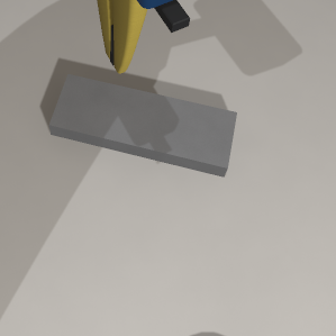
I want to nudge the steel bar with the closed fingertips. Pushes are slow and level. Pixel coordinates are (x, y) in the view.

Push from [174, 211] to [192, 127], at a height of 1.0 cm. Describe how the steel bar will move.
It slides, and turns counterclockwise by about 25° (seen from above).
